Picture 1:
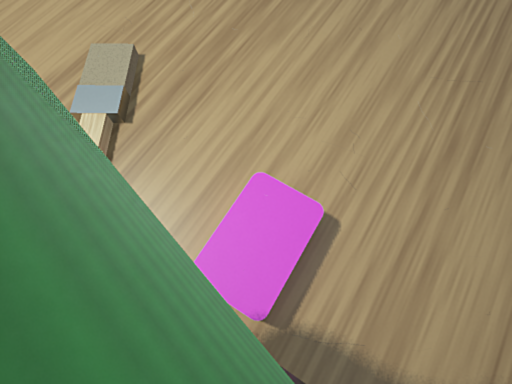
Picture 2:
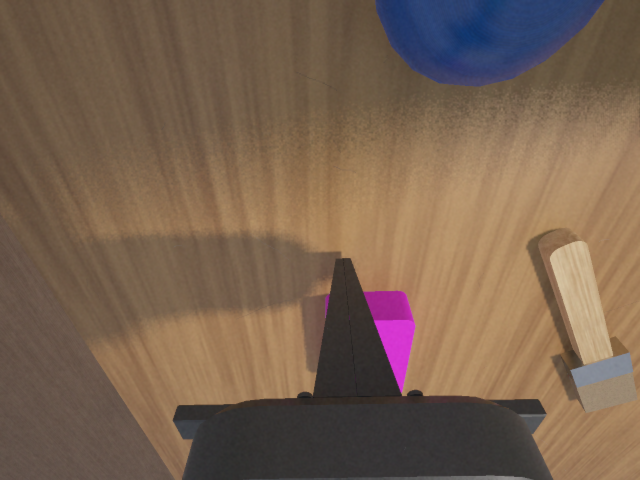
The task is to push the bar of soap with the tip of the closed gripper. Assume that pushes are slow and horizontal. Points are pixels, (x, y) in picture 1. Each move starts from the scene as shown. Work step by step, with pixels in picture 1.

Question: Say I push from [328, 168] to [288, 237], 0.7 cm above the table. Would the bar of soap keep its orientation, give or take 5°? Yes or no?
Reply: Center of mass: [259, 243]
Looking along the push, its line passes 1.3 cm left of the center of mass.
Pushing on the left turns it clockwise.
Answer: No

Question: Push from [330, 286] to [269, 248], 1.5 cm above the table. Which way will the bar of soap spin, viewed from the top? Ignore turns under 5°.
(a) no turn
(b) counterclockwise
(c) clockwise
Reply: Center of mass: [259, 243]
The line of the push goes through the center of mass.
That leaves almost no lever to turn it.
Answer: a

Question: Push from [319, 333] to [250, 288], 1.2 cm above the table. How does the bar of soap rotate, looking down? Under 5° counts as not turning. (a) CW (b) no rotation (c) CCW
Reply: Center of mass: [259, 243]
Looking along the push, its line passes 2.6 cm left of the center of mass.
Pushing on the left turns it clockwise.
Answer: a

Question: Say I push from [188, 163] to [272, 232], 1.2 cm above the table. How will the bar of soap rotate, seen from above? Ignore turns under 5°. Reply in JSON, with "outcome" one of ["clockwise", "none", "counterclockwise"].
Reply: Center of mass: [259, 243]
Looking along the push, its line passes 1.1 cm left of the center of mass.
Pushing on the left turns it clockwise.
Answer: {"outcome": "clockwise"}

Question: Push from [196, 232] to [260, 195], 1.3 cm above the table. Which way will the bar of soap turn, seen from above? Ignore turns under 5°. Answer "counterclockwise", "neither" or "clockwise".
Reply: Center of mass: [259, 243]
Looking along the push, its line passes 2.6 cm left of the center of mass.
Pushing on the left turns it clockwise.
Answer: clockwise
